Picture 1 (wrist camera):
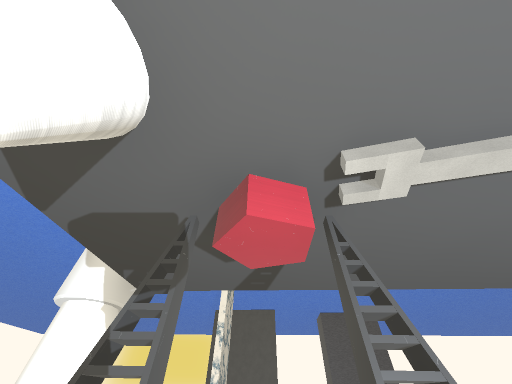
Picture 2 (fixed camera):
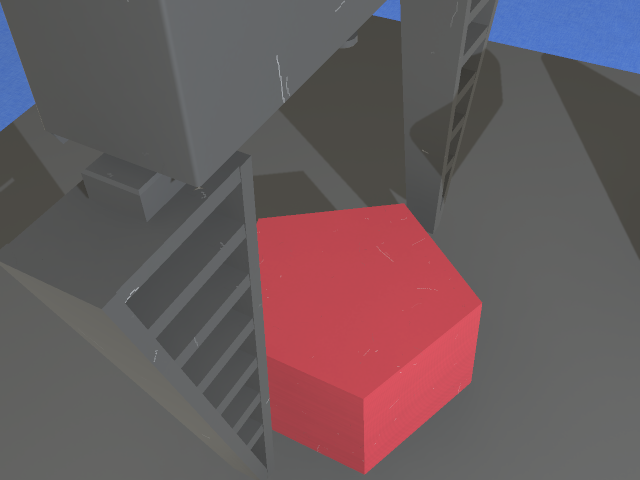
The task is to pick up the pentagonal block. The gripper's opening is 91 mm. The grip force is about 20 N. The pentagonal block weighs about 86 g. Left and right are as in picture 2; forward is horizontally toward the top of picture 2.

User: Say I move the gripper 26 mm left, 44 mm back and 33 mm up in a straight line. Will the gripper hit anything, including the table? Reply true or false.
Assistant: true
